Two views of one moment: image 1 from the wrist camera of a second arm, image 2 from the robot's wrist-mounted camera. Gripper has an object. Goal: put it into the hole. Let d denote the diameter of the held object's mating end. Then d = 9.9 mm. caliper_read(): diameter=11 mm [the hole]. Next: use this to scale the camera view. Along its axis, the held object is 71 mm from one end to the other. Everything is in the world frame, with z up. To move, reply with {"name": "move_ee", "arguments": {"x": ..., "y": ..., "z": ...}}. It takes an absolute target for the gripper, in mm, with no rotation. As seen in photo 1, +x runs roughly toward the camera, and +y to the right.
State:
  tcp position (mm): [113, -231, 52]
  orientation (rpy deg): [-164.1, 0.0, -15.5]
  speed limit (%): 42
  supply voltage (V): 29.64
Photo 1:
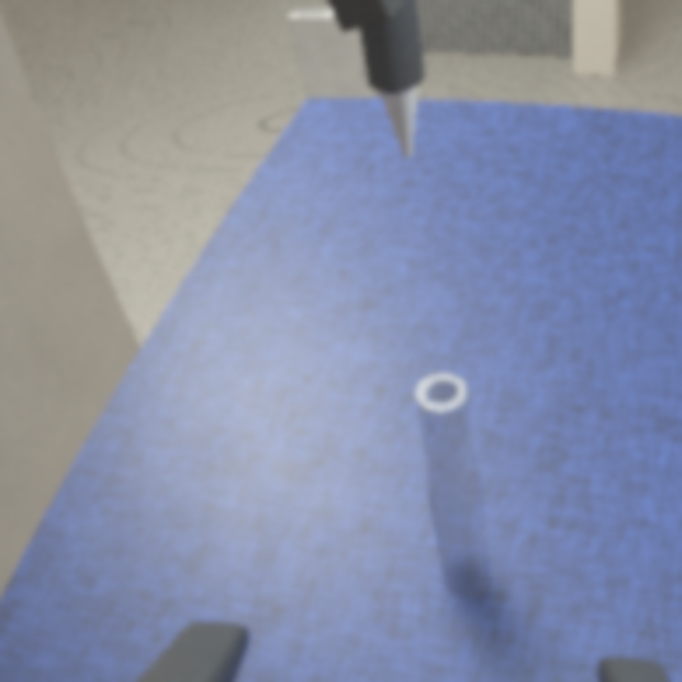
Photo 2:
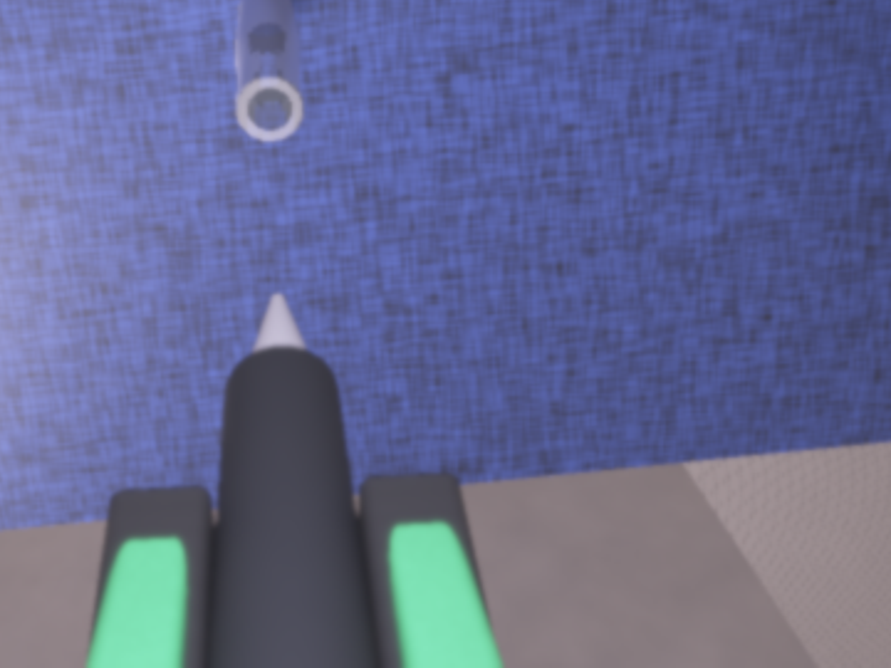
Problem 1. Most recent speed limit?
42%
